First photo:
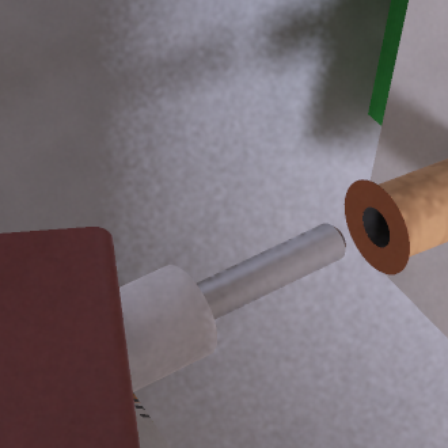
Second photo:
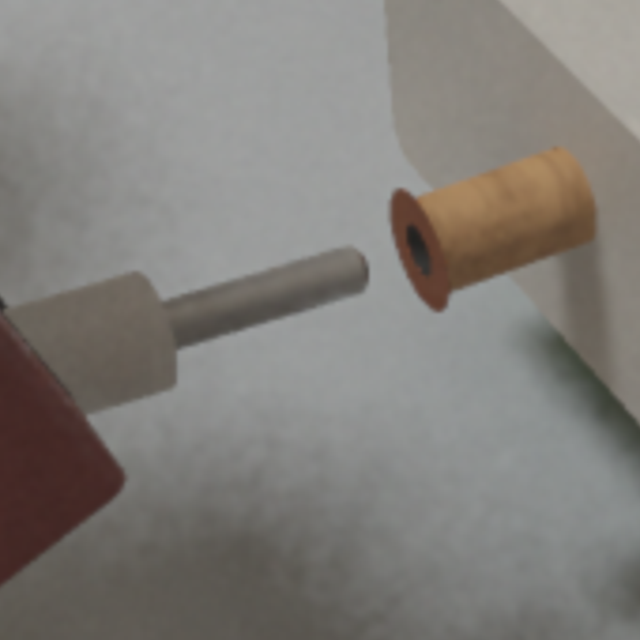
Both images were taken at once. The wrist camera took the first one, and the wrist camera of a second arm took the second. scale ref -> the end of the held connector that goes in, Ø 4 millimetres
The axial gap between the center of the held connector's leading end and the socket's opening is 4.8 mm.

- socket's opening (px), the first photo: x=376, y=227
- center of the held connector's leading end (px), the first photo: x=336, y=239
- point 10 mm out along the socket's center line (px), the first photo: x=292, y=259
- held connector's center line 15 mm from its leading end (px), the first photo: x=213, y=297
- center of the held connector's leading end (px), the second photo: x=361, y=267
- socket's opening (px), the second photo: x=419, y=250
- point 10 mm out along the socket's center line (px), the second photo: x=305, y=291
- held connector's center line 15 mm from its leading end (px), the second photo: x=187, y=319
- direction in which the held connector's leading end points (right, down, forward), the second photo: [0.90, -0.29, 0.32]
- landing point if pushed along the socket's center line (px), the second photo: x=416, y=247
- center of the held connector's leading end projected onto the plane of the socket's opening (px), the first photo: x=376, y=223

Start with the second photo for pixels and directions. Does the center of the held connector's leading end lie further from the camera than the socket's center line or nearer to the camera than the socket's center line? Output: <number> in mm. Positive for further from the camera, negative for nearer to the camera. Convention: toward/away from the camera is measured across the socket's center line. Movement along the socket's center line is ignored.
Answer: 0.4

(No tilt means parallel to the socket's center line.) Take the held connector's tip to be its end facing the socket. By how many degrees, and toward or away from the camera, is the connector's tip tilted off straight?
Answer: 3 degrees, away from the camera.

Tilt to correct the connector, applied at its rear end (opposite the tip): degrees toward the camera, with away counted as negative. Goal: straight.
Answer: -3°

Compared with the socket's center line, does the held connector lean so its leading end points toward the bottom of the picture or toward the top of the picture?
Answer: down

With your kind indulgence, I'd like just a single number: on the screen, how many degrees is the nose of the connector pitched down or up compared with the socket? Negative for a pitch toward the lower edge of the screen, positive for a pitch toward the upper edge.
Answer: -3°
